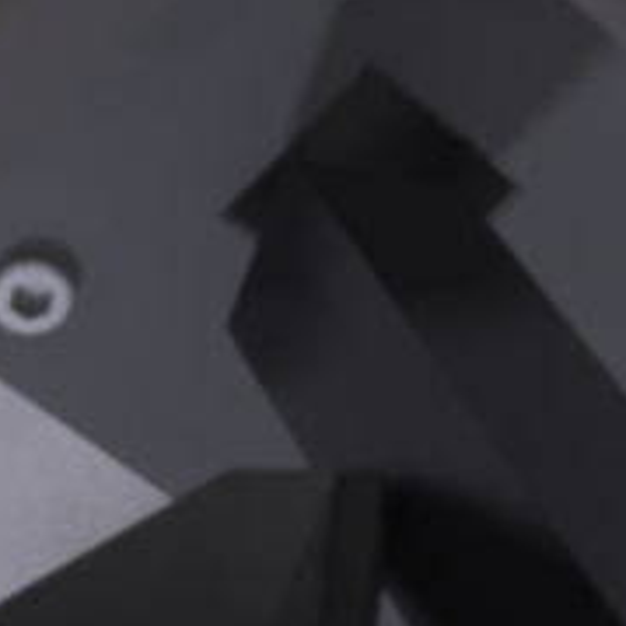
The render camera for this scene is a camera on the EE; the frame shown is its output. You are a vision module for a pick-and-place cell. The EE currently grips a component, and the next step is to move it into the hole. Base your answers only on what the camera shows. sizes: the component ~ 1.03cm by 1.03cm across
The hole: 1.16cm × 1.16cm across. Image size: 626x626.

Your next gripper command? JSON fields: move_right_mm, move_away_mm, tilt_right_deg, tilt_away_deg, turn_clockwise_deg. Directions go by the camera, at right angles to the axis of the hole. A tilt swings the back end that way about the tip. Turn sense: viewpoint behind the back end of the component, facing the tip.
{"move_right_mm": 2.5, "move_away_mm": 1.0, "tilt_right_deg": -11, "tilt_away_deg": -7, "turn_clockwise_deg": 23}
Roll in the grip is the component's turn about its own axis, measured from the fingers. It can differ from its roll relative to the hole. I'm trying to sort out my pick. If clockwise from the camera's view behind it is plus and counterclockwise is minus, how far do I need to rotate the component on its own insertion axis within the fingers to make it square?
-25°
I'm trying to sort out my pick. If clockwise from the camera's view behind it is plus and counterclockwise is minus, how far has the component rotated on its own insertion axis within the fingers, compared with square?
25°
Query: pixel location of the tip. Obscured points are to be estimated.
(343, 256)
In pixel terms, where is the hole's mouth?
(374, 201)
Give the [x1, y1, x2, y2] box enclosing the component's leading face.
[224, 157, 461, 350]
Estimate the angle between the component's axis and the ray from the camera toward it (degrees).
37°
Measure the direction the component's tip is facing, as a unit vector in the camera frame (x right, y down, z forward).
[-0.43, -0.46, 0.78]
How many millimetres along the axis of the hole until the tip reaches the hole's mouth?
7.0 mm
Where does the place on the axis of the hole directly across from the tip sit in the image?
(392, 258)
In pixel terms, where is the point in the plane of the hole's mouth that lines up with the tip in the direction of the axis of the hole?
(327, 198)
